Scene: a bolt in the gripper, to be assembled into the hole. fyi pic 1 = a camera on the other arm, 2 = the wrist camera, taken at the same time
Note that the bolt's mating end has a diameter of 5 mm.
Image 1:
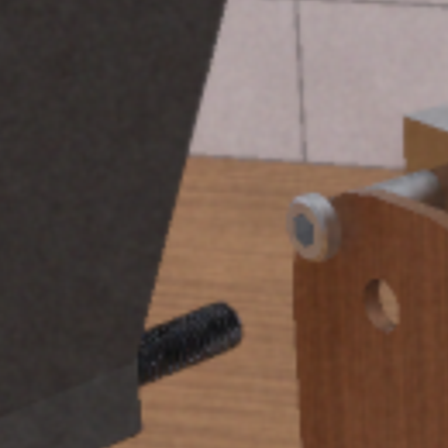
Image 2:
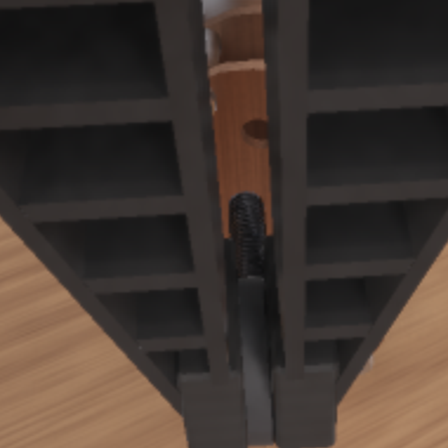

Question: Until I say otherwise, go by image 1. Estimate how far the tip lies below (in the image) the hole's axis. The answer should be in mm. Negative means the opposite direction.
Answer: -2.9

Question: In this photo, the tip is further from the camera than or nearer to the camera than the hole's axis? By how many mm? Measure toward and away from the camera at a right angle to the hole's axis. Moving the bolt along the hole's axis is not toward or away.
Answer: nearer, 1.6 mm

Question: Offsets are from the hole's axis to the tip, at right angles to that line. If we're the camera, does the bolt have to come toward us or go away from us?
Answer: away from us

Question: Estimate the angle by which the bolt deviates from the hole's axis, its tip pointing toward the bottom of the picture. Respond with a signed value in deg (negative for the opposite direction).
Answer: -3

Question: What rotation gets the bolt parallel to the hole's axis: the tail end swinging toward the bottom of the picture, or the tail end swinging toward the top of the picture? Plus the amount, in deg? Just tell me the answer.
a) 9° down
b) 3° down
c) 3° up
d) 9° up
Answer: c

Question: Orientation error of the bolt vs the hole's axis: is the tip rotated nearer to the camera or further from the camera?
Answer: further

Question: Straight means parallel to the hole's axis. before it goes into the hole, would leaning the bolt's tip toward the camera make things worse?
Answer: no
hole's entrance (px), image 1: (381, 305)
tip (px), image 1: (226, 324)
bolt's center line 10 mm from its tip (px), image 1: (149, 355)
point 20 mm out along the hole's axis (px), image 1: (219, 358)
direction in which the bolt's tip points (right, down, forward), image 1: [0.60, -0.32, 0.73]
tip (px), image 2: (246, 204)
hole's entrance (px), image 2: (259, 134)
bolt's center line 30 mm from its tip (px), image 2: (258, 380)
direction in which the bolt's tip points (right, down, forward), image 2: [-0.09, -0.76, 0.64]
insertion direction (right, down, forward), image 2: [0.06, -0.77, 0.64]
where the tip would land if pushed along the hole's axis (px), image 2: (259, 116)
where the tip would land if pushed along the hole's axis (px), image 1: (380, 275)
